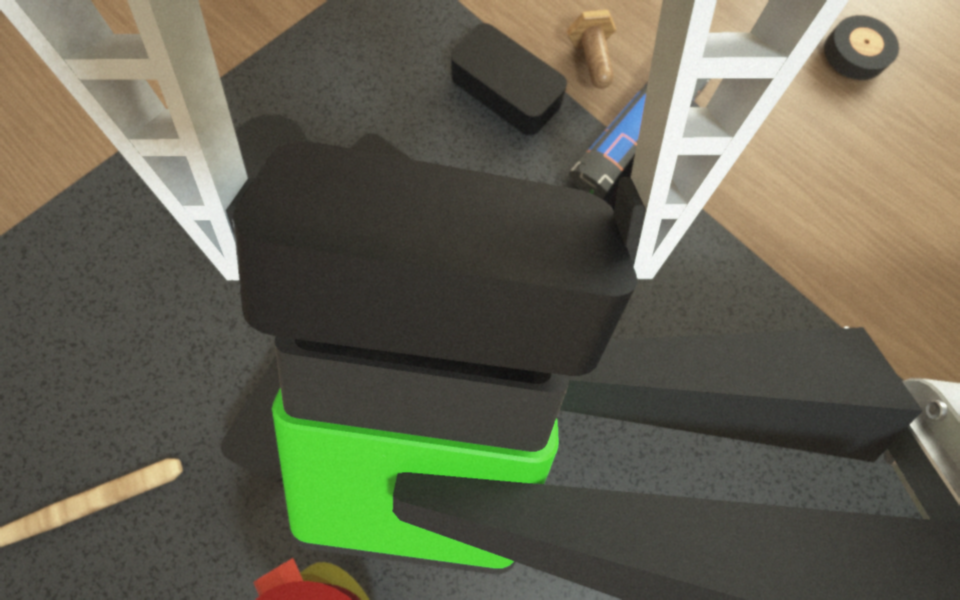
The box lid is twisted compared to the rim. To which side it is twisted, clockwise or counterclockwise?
Counterclockwise
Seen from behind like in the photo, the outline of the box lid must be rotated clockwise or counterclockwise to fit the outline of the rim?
clockwise
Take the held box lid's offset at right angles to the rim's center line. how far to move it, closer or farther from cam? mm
farther, 3.2 mm
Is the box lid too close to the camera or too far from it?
Too close
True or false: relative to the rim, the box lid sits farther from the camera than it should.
False
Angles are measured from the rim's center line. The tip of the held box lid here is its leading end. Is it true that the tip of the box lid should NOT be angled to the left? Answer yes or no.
yes
